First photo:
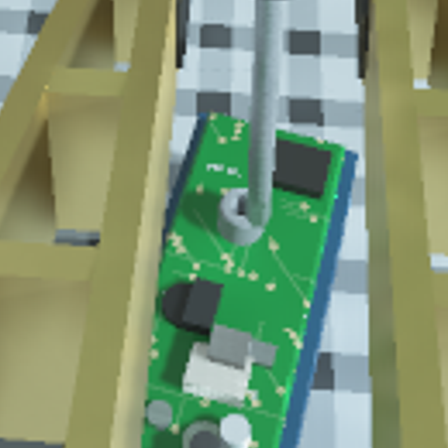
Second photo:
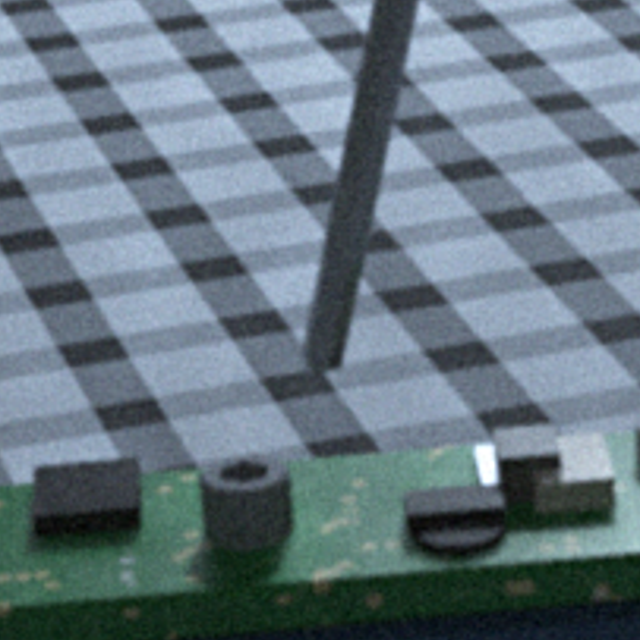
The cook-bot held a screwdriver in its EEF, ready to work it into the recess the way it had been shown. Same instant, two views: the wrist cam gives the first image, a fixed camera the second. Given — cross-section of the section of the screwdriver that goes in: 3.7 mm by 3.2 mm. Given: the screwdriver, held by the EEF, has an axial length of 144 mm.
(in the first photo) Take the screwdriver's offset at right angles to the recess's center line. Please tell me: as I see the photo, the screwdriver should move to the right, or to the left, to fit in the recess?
To the left
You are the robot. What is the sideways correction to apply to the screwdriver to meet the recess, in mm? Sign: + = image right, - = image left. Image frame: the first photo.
-2.6 mm
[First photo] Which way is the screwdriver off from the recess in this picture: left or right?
right
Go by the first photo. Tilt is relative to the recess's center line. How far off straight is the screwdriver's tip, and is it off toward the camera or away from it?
15°, away from the camera
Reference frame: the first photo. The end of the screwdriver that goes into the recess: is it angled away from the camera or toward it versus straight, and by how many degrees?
Away from the camera, 15°
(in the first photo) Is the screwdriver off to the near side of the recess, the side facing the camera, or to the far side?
near
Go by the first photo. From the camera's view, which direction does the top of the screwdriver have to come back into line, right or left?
Right
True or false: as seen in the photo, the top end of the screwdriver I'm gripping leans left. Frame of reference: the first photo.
True
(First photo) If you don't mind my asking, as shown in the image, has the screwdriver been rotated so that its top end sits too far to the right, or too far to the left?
Its top end sits 2° too far to the left.
